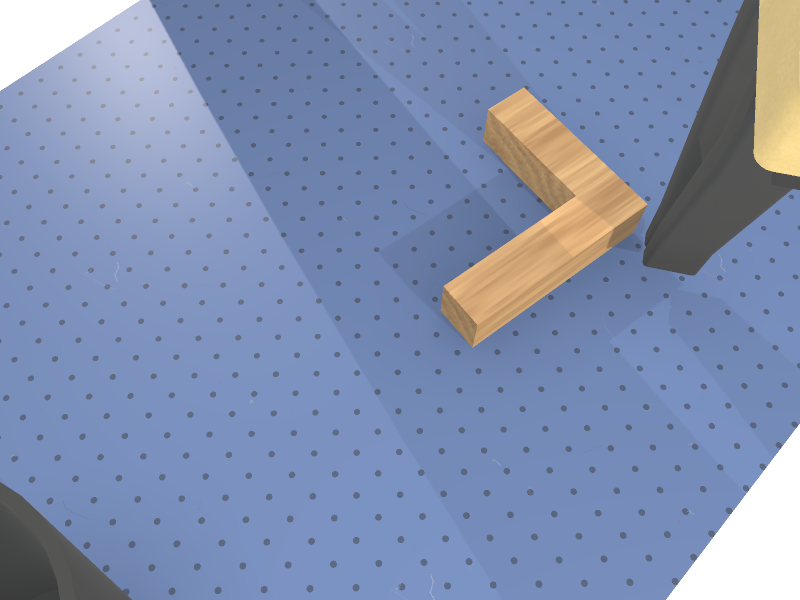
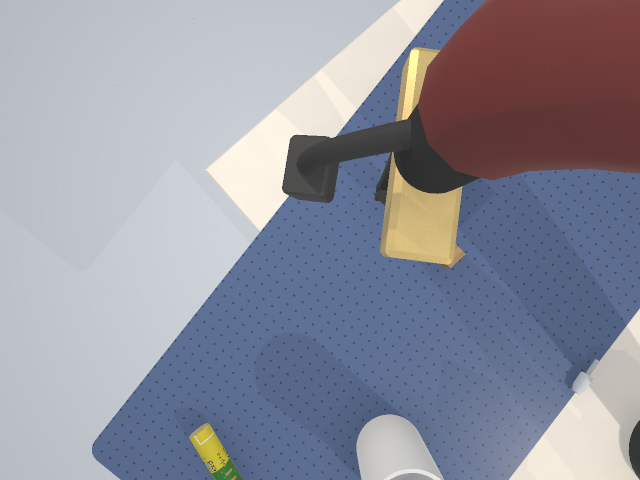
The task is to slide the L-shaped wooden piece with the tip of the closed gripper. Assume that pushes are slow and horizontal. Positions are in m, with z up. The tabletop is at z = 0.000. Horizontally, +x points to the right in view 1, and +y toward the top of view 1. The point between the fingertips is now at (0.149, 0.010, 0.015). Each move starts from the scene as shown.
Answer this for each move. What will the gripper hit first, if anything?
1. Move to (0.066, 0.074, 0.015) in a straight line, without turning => The L-shaped wooden piece
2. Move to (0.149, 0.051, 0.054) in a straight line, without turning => Nothing
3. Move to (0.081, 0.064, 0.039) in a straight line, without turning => The L-shaped wooden piece
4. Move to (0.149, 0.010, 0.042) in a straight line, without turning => Nothing
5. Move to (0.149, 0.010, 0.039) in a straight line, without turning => Nothing
